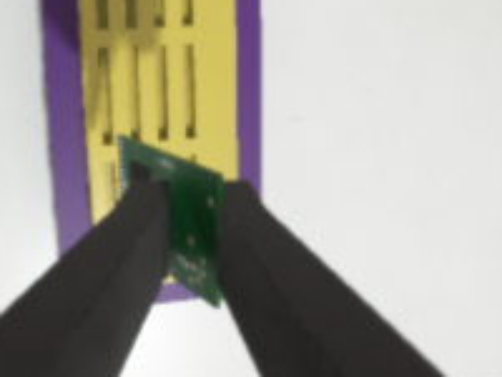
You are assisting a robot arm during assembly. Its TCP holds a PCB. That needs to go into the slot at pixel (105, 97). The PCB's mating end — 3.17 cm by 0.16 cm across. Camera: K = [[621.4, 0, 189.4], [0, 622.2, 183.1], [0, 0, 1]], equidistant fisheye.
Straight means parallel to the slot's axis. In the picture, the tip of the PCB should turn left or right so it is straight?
right

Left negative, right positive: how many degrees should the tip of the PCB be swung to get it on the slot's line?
17°

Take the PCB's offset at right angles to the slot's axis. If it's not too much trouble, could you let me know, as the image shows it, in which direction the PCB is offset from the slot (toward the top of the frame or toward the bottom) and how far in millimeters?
Toward the bottom of the frame, 20.4 mm

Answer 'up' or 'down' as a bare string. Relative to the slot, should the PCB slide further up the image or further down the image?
up
